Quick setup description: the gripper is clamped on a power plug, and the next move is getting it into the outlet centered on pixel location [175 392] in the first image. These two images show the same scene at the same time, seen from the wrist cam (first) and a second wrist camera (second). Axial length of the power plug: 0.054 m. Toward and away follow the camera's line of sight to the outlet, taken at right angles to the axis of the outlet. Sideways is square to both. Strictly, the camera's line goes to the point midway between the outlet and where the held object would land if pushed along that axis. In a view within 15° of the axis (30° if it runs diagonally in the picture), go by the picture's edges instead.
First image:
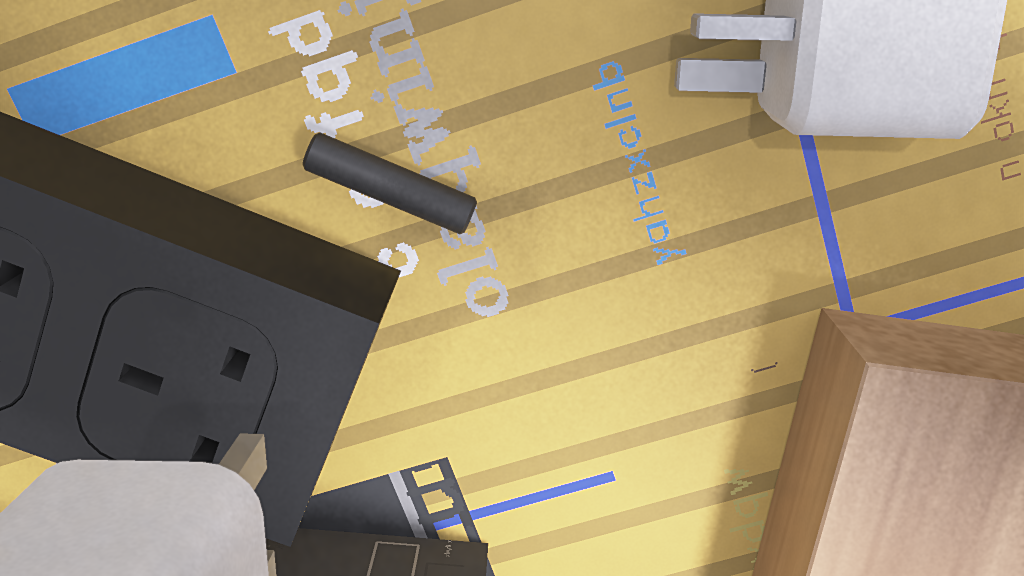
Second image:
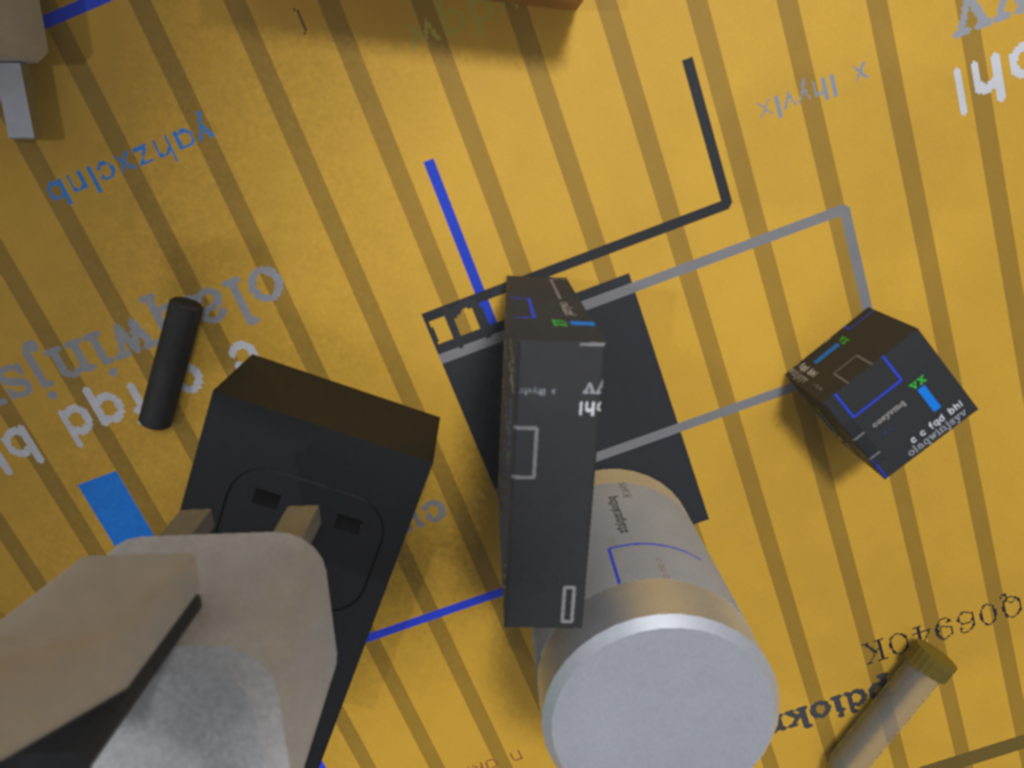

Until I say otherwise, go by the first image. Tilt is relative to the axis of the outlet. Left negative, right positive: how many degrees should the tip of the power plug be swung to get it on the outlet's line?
-2°
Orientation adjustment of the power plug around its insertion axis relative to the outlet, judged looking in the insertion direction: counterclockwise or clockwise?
clockwise
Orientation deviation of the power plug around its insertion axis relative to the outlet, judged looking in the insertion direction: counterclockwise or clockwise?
counterclockwise
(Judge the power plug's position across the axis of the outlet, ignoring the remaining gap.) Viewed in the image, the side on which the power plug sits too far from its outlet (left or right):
Right
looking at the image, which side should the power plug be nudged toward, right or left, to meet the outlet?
left
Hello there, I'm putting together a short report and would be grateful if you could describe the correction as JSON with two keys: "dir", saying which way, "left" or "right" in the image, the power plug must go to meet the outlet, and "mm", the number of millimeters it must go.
{"dir": "left", "mm": 16}
